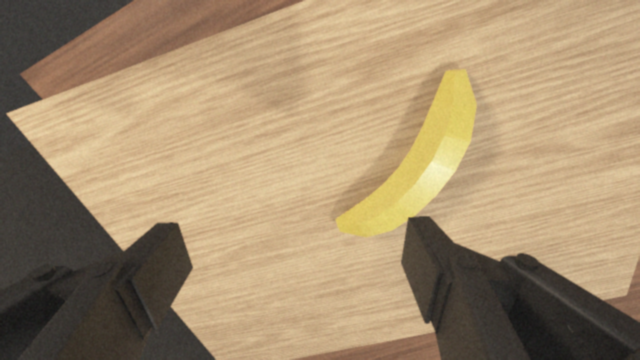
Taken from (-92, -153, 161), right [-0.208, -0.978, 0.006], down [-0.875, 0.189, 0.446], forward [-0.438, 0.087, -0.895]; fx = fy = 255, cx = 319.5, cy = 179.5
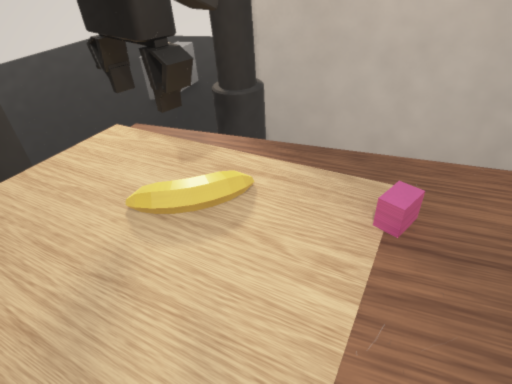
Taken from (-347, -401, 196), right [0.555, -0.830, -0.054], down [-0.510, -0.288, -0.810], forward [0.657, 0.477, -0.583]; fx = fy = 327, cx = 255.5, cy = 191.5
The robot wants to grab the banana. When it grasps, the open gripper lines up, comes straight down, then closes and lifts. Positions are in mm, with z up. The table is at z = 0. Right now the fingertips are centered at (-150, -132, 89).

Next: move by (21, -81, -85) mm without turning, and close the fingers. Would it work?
Yes.

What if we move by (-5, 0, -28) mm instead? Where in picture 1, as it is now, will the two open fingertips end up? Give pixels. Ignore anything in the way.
(219, 214) and (386, 210)

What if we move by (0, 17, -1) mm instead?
(145, 251) and (357, 246)

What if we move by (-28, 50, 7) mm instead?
(92, 332) and (288, 327)
